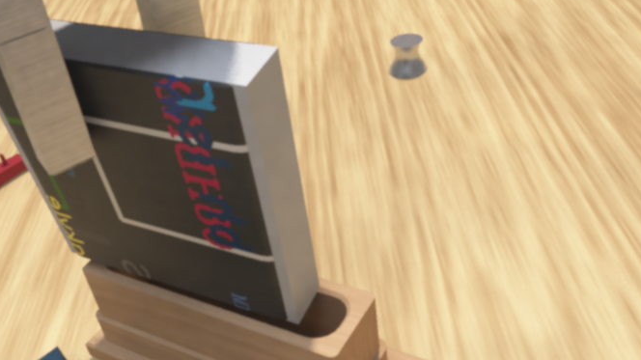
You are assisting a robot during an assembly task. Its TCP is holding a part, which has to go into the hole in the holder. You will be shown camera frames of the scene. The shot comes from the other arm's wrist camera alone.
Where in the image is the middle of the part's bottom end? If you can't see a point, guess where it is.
(185, 267)

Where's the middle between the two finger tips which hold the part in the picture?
(131, 134)

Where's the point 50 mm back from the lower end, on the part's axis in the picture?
(140, 146)

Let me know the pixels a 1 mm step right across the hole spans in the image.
3.2

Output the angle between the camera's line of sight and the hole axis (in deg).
50°

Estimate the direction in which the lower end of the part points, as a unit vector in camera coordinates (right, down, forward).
[0.19, 0.69, 0.70]

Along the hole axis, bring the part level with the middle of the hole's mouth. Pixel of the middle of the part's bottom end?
(188, 275)

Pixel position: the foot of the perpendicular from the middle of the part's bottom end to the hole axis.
(214, 273)

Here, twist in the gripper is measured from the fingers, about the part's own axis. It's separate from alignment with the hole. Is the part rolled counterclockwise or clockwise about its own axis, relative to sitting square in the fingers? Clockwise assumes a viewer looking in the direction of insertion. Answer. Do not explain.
Counterclockwise

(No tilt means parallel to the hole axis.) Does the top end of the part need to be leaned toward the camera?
No

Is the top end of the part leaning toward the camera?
Yes

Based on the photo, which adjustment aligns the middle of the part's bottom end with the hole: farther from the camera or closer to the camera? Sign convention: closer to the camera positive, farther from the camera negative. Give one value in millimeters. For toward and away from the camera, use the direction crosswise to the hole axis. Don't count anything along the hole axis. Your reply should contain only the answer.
+7

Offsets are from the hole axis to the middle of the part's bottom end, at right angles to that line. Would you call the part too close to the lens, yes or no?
No

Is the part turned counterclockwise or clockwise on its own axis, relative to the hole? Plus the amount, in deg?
Counterclockwise, 3°

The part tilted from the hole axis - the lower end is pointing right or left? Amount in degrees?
Right, 2°

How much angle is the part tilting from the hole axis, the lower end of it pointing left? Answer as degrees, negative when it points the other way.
-2
